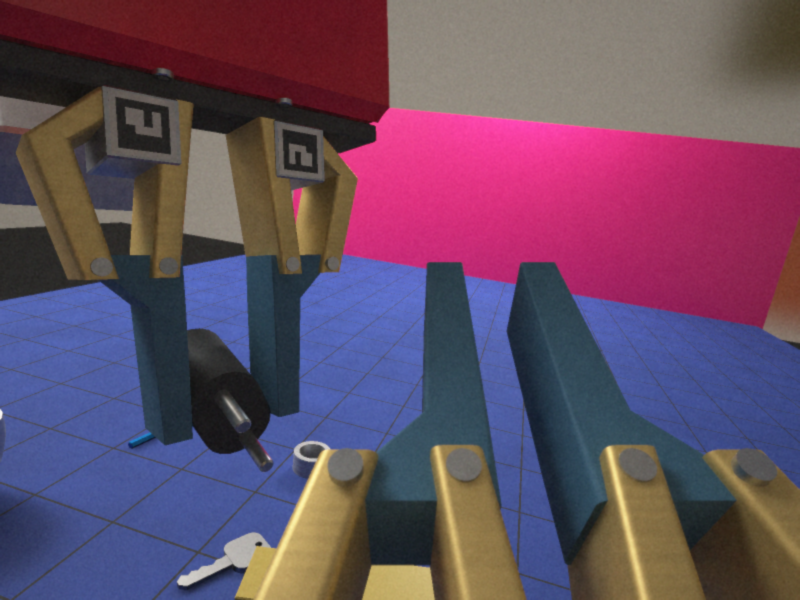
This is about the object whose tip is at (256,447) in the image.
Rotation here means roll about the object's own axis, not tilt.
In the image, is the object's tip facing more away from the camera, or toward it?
toward
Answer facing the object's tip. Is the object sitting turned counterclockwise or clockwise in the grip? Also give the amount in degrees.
28 degrees counterclockwise
